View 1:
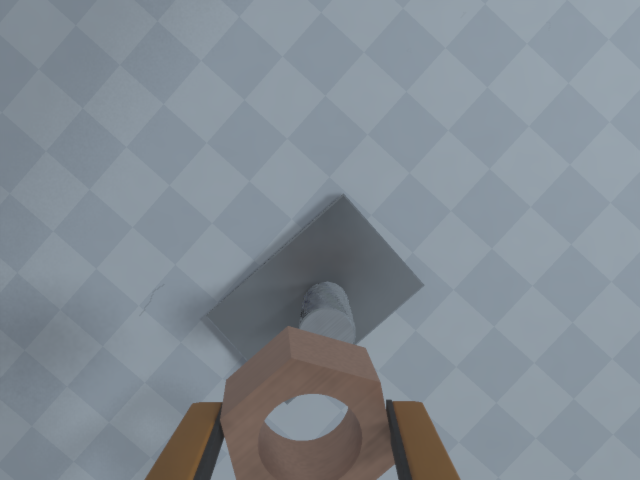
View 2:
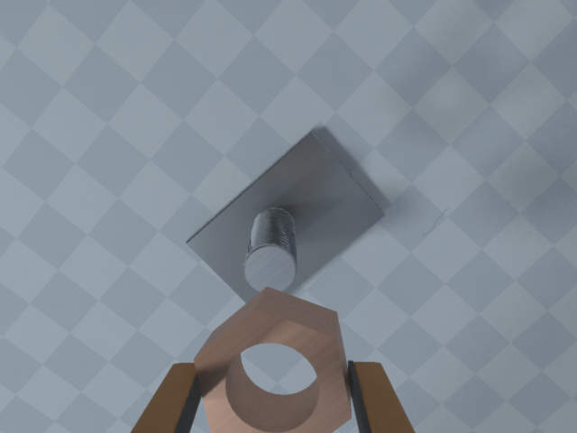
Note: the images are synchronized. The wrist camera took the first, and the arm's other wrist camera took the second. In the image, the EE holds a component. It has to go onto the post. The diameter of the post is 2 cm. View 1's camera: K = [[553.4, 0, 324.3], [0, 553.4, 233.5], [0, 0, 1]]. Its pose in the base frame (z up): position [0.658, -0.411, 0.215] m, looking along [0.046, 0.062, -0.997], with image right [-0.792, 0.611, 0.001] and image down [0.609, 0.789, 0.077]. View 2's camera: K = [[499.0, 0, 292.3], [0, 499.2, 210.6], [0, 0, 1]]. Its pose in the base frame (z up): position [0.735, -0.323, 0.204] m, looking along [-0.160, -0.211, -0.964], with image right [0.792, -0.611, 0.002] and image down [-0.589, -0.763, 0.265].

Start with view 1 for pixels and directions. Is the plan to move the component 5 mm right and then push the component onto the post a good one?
Not yet. Swing the component's rear end 5.9° left and 7.5° up in the image, pivoting on its leading end. Then make that move, and guide it straight on.
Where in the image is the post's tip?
[326, 336]
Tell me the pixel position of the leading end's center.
[304, 399]
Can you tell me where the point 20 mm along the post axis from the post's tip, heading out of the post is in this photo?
[326, 354]
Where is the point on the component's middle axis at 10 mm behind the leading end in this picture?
[307, 423]
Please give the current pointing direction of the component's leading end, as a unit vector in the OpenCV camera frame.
[-0.10, -0.21, 0.97]
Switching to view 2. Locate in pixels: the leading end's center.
[281, 355]
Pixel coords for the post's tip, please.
[270, 270]
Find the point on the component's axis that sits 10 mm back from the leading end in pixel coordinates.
[276, 373]
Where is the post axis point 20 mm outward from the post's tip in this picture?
[267, 293]
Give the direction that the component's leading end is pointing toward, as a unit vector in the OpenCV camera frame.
[0.10, -0.14, 0.99]
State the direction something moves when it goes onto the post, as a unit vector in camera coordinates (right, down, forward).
[0.00, -0.27, 0.96]
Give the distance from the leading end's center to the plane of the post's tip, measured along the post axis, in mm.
56 mm
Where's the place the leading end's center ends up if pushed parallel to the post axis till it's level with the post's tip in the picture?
[284, 271]
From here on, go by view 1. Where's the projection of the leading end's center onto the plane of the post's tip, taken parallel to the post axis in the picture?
[310, 335]
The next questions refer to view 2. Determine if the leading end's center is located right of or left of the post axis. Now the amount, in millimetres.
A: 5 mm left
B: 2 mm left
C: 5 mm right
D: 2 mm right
C
